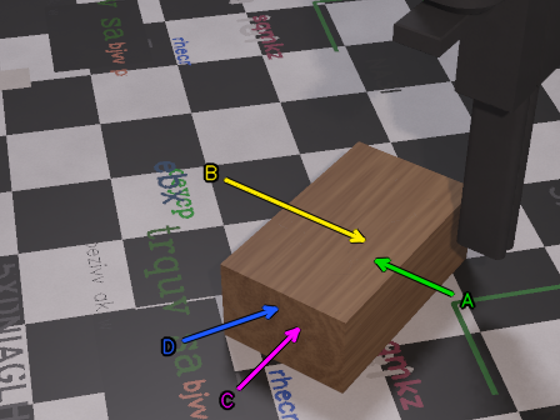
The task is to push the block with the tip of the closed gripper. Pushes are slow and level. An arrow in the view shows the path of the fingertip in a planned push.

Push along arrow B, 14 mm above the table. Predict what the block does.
It slides, and turns clockwise by about 25° (seen from above).
